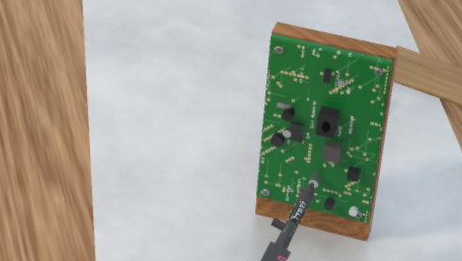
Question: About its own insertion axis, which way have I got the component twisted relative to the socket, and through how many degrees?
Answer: Clockwise, through 17 degrees.
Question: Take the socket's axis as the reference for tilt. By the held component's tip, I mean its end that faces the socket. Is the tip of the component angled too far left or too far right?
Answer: Too far right
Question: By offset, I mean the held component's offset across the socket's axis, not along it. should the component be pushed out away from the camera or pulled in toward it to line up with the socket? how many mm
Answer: pulled in toward the camera, 18.2 mm
